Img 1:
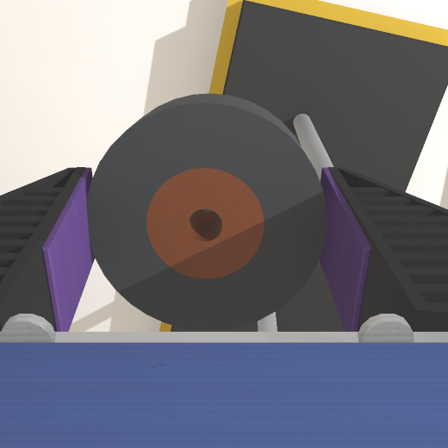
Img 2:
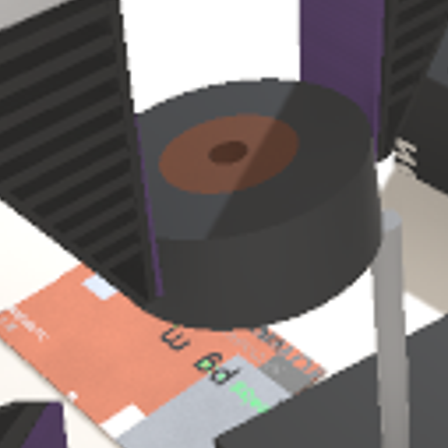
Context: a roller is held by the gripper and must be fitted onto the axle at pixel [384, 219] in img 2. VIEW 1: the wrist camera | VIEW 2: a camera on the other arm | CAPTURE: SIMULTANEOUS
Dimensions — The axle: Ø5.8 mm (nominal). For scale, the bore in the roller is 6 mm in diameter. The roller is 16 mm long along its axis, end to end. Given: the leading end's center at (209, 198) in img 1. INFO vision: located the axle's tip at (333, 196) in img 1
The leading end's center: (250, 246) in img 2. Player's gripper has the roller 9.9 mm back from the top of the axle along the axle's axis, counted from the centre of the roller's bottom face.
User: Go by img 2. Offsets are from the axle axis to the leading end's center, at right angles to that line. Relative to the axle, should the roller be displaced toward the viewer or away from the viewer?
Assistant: Away from the viewer
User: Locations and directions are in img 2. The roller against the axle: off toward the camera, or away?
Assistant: toward the camera
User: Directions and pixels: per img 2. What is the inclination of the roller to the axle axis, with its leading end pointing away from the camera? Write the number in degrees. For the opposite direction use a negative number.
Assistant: -4
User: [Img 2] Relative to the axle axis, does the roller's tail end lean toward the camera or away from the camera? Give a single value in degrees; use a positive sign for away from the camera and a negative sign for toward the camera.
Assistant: 4
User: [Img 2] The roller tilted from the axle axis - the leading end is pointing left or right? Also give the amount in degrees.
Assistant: 3 degrees right
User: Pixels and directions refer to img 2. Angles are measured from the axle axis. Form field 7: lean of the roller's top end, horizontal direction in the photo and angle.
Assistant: Left, 3°
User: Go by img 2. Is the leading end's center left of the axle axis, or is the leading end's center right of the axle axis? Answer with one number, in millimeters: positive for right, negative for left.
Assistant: -22.2
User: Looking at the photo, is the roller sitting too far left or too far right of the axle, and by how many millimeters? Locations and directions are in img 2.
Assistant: Too far left, 22.2 mm
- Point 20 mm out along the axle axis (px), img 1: (350, 236)
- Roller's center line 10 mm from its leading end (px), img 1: (207, 213)
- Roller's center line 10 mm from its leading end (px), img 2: (237, 190)
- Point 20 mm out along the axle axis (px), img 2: (379, 117)
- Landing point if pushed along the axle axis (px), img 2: (258, 294)
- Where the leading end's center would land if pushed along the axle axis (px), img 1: (212, 181)
